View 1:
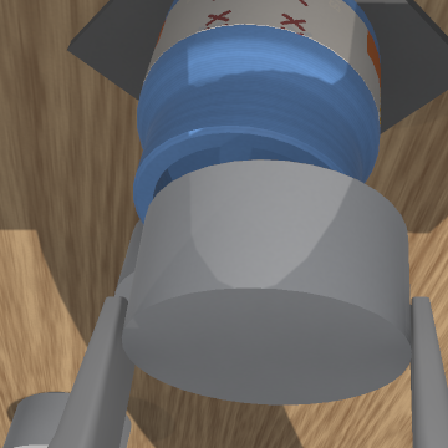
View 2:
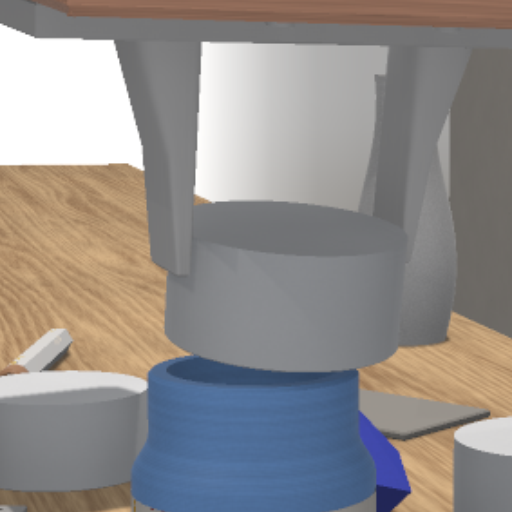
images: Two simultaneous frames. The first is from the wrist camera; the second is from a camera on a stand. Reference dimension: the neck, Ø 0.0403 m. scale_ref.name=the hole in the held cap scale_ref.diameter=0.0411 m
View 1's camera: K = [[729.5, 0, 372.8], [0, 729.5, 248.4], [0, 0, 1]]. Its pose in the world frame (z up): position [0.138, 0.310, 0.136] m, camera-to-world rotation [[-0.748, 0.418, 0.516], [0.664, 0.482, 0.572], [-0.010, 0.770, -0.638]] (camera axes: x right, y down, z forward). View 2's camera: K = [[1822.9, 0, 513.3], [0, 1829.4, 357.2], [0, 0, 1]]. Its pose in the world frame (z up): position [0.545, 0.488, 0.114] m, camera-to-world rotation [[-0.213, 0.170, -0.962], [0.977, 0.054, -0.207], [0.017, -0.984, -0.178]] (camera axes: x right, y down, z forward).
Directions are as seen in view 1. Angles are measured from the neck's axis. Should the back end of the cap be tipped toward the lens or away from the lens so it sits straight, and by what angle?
Toward the lens, 8°

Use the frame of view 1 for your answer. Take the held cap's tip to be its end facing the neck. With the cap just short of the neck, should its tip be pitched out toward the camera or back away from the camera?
Back away from the camera

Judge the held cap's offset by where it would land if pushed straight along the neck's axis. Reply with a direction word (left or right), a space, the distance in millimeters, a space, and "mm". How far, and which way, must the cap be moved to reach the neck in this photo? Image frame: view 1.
left 6 mm

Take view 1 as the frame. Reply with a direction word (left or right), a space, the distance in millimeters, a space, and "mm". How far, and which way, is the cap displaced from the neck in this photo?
right 6 mm

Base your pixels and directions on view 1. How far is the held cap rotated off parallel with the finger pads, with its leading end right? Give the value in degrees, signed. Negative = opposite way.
0

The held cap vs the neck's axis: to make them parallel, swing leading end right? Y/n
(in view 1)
Yes

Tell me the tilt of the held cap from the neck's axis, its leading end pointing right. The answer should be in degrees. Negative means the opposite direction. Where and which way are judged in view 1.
-2
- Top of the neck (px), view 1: (247, 215)
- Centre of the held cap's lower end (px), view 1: (278, 239)
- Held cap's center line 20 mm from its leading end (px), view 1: (270, 345)
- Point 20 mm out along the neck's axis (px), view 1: (232, 306)
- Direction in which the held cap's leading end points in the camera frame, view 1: [0.00, -0.85, 0.53]
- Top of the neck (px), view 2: (253, 368)
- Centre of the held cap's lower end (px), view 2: (282, 337)
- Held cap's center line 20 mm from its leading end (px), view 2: (289, 236)
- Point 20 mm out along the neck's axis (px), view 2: (252, 264)
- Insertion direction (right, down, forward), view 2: [-0.02, 0.98, 0.18]
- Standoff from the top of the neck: 0.006 m
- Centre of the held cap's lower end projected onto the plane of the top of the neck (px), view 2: (282, 365)
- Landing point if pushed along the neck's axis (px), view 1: (281, 216)

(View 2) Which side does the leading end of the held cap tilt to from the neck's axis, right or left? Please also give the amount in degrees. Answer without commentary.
Left, 4 degrees

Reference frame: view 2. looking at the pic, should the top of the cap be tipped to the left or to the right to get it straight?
left
